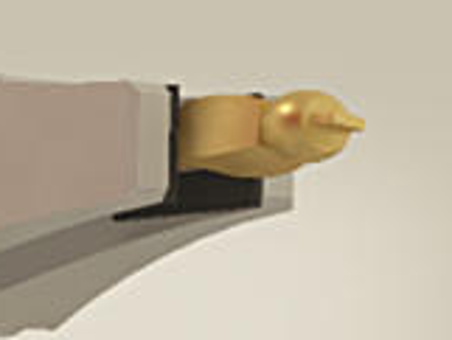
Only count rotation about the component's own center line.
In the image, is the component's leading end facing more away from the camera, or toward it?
Toward
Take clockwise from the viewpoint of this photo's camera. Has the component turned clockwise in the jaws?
Yes
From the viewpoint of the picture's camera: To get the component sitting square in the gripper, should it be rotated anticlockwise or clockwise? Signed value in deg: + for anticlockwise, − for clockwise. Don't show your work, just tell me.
8.5
